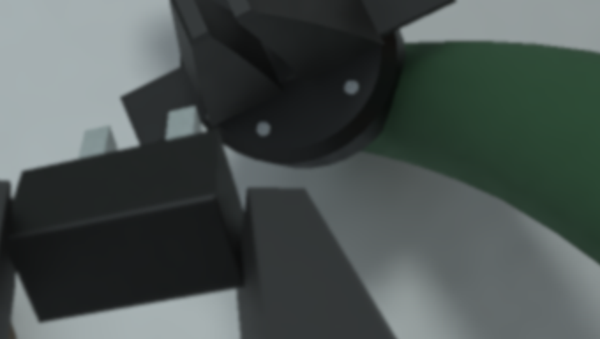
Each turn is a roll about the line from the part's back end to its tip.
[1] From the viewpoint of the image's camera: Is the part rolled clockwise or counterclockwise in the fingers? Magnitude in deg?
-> counterclockwise, 18.6 degrees

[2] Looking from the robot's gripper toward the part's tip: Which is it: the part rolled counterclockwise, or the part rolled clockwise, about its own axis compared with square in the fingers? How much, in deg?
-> counterclockwise, 18.6 degrees

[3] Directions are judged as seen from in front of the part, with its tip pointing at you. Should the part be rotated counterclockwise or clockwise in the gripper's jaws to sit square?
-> counterclockwise

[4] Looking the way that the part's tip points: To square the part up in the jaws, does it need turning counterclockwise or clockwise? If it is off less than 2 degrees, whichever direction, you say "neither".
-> clockwise
